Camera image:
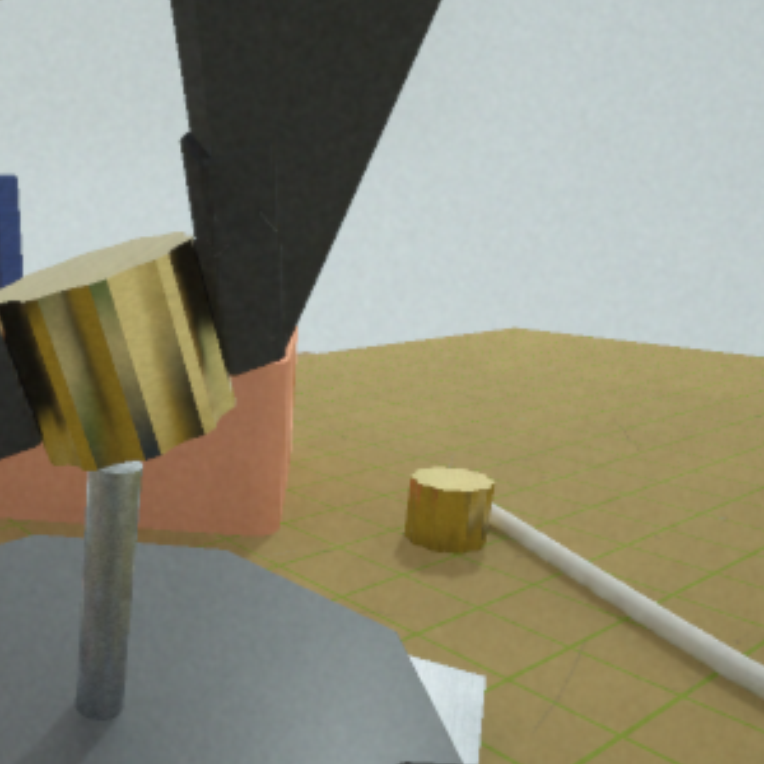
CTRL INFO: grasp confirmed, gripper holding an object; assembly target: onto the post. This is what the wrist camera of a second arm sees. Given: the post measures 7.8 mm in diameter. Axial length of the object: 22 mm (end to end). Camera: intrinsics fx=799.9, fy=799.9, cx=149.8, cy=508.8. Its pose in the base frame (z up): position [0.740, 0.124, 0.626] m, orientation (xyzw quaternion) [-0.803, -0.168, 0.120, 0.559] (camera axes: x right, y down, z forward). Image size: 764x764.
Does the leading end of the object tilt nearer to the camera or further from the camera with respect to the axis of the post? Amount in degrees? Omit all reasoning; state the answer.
further, 4 deg
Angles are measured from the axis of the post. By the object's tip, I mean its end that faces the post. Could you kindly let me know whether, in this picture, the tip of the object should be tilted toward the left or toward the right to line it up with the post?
The tip should be tilted toward the left.
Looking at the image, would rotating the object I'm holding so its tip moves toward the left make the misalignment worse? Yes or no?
No
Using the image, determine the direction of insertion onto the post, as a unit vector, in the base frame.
[-0.09, 0.00, -1.00]
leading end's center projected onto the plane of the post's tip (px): [136, 472]
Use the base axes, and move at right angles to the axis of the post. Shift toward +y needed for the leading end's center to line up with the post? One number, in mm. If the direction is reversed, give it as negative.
+1.5
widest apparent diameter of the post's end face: 54 px
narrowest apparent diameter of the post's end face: 18 px
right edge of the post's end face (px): [142, 465]
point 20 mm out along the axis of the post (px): [125, 321]
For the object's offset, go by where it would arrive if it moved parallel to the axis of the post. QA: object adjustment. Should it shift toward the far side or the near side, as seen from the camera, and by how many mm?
Far side, 3.0 mm
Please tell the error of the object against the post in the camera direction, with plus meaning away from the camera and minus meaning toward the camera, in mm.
-3.0 mm
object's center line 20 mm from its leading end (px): [93, 279]
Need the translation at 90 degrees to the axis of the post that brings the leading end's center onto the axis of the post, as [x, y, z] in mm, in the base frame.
[-3.9, 1.5, 0.4]
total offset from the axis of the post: 4.2 mm
